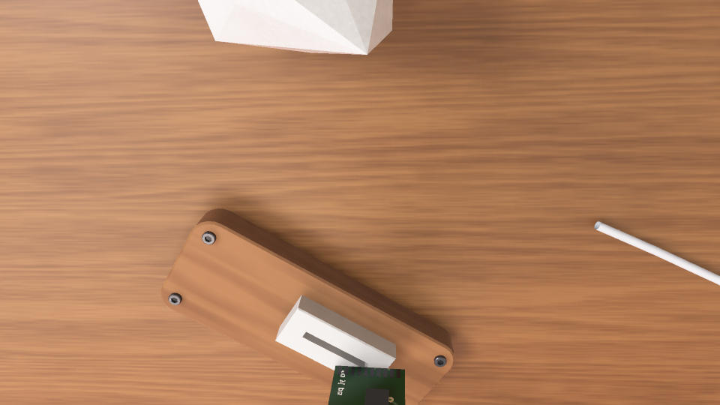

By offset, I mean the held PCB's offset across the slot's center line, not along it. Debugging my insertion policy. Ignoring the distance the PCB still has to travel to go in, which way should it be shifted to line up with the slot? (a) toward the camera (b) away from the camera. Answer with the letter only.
a

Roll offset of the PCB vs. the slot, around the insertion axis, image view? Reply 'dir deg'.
ccw 32

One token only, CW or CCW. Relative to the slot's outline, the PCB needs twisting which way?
CW

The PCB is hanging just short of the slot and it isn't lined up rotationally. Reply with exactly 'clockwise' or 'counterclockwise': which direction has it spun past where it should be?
counterclockwise

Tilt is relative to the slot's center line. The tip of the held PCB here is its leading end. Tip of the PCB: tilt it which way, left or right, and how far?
2° to the left

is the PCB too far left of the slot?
no
